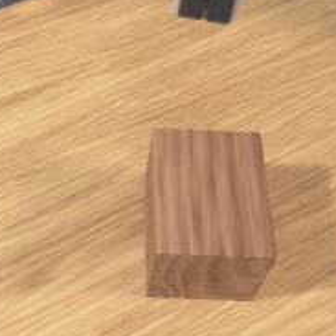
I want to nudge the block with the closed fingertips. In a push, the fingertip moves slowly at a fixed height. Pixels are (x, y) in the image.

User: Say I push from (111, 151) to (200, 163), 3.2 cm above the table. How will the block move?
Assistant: It slides, and turns clockwise by about 40° (seen from above).

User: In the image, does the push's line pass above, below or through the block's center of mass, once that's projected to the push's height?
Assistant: Above it

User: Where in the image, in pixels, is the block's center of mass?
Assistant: (202, 215)
